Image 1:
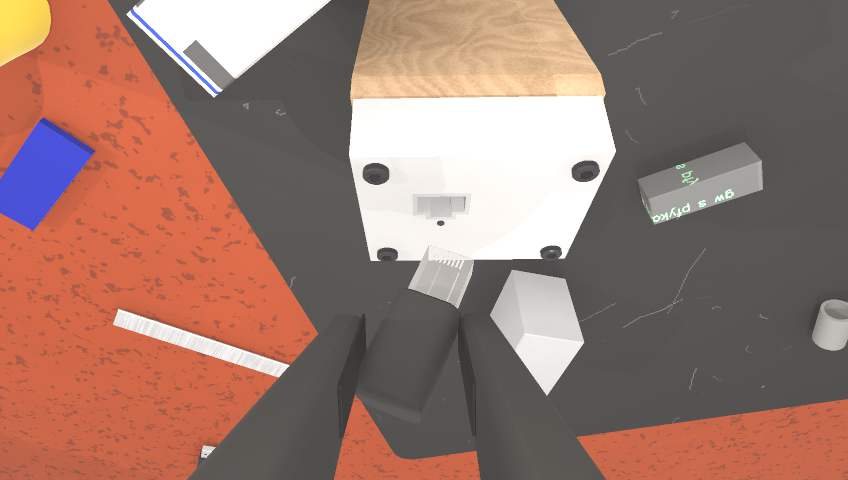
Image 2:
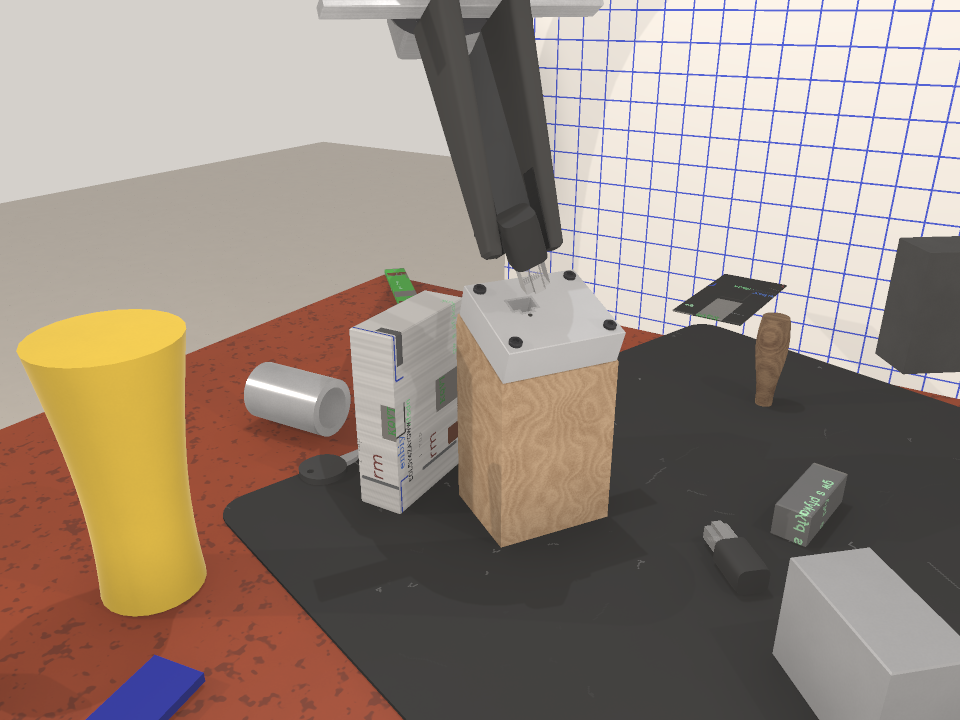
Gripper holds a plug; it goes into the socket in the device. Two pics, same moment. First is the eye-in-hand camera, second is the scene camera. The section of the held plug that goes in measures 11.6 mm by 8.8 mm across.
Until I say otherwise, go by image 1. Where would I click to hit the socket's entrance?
x=441, y=204
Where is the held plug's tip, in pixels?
x=450, y=259
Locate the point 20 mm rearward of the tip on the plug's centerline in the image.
x=420, y=327
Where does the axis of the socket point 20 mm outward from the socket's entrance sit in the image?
x=443, y=276
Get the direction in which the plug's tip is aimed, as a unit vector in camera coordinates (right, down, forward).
[0.37, -0.74, 0.55]
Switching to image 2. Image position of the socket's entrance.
x=522, y=303
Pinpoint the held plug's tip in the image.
x=535, y=285
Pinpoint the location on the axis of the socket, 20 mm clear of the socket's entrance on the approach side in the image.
x=529, y=268
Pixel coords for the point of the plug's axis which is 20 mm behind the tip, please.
x=525, y=250
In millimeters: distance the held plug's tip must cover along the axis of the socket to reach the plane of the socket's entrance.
13 mm
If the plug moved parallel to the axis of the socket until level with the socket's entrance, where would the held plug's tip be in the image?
x=530, y=309
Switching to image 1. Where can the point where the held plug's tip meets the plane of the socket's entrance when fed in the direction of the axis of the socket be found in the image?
x=449, y=214
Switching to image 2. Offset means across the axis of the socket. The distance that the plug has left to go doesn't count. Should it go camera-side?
No.
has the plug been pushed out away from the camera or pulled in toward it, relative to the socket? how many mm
pulled in toward the camera, 3 mm
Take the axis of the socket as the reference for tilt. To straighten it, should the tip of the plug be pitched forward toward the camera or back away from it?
The tip should be pitched forward toward the camera.
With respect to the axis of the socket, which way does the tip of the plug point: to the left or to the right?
right
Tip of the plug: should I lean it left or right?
Left.
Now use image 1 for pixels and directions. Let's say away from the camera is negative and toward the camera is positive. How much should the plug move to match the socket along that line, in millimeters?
+5 mm
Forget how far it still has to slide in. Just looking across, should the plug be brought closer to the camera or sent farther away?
closer
